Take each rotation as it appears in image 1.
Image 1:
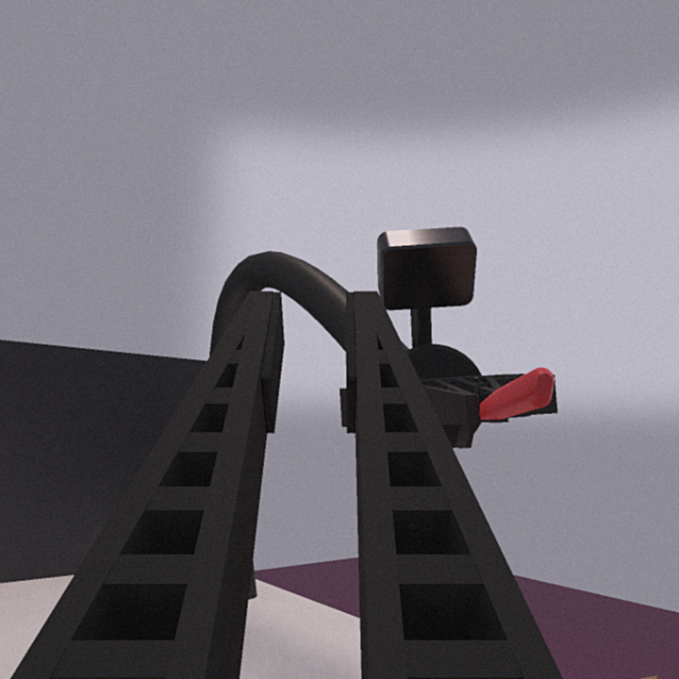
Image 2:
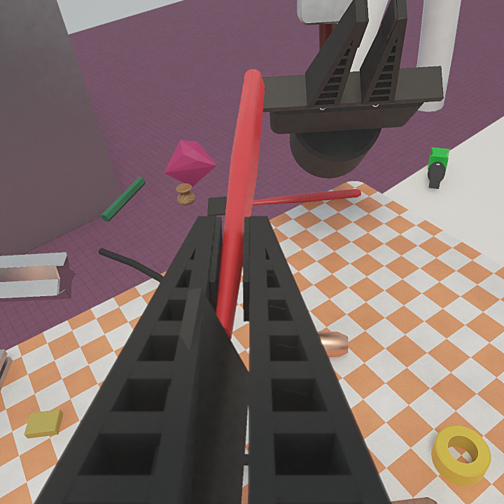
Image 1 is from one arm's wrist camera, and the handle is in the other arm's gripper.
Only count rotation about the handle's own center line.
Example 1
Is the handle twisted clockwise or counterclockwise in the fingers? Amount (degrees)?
Clockwise, 17°
